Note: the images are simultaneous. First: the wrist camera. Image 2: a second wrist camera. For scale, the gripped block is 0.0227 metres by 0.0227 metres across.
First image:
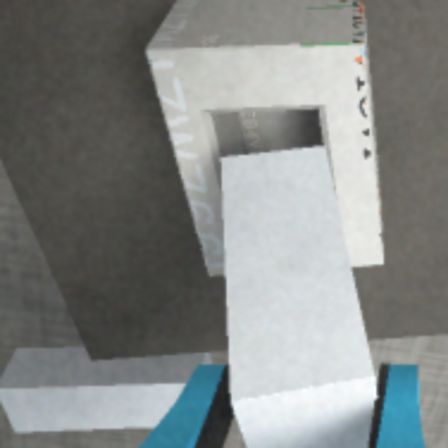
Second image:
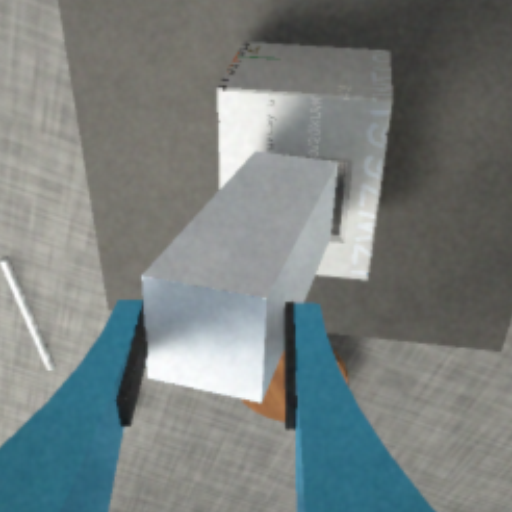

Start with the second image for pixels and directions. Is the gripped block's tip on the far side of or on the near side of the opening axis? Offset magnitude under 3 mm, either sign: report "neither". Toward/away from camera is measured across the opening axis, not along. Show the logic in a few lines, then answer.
The second image: tip at (293, 195), opening at (300, 199)
The first image: tip at (282, 193), opening at (273, 163)
Let g be the gap along the axis, d the offset away from the second image's camera, and s the offset to the right in the second image
s ≈ -2.3 mm
In the second image it looks -0.6 mm out along the axis: 0.5 g + 0.87 d + 0.01 s = -0.6
In the first image it looks 6.4 mm out along the axis: 0.46 g - 0.87 d + 0.18 s = 6.4
Solving: g = 6.5 mm, d = -4.4 mm
Final answer: Near side
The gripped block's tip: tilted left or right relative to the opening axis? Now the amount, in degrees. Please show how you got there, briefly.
Tip at (293, 195)
50 mm back along its center line: (238, 284)
If it were straight, that would be at (268, 311)
The difference has a component of 34.7 px left
At about 4.78 px/mm, that's 34.7 / 4.78 = 7.3 mm
Its back end leans asin(7.3 / 50) = 8° that way, so its tip points right
Final answer: 8° right
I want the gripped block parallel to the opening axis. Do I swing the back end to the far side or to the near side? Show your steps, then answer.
Tip at (293, 195)
50 mm back along its center line: (238, 284)
If it were straight, that would be at (268, 311)
The difference has a component of 18.0 px to the near side
At about 3.7 px/mm, that's 18.0 / 3.7 = 4.9 mm
Its back end leans asin(4.9 / 50) = 6° that way, so its tip points to the far side
Final answer: Far side
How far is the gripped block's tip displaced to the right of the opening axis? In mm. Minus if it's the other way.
-2.3
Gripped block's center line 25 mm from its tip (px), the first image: (291, 261)
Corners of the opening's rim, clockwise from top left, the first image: (209, 116), (318, 111), (331, 205), (232, 211)
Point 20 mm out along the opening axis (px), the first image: (265, 205)
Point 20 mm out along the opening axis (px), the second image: (293, 237)
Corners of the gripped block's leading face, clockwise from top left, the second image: (255, 150), (338, 161), (330, 239), (252, 226)
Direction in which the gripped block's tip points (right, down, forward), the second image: [0.27, -0.45, 0.85]
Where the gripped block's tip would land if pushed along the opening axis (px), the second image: (295, 184)
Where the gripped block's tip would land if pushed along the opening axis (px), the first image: (284, 180)
